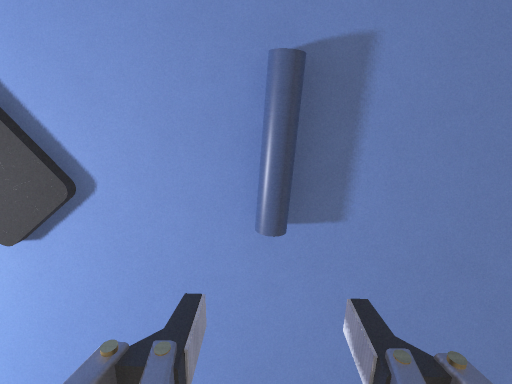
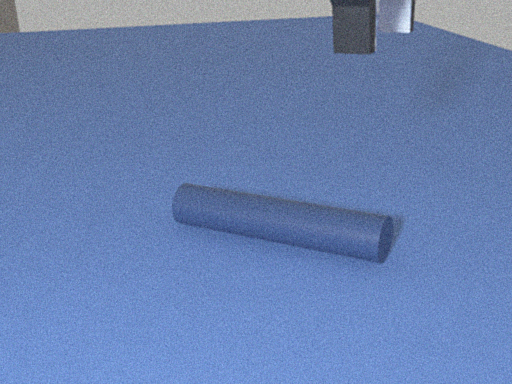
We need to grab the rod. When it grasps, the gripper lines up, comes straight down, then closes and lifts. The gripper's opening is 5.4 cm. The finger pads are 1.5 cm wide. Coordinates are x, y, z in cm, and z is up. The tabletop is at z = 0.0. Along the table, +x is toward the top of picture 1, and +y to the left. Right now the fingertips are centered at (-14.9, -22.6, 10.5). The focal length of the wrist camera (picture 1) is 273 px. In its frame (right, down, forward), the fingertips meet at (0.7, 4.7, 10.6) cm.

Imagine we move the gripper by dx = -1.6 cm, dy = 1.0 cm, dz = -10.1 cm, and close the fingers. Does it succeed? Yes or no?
No

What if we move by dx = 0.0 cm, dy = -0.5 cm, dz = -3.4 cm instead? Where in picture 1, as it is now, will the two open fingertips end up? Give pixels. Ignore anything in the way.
(228, 263) and (334, 266)

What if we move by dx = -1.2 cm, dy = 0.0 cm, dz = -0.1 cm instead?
(208, 332) and (341, 336)

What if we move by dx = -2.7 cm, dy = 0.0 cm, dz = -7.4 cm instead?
(229, 268) and (309, 270)

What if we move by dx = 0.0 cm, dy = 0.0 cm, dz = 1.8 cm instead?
(195, 348) and (361, 354)

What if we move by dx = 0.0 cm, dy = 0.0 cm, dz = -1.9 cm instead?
(214, 281) and (332, 285)

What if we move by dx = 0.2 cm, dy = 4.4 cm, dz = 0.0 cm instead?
(94, 303) and (232, 308)
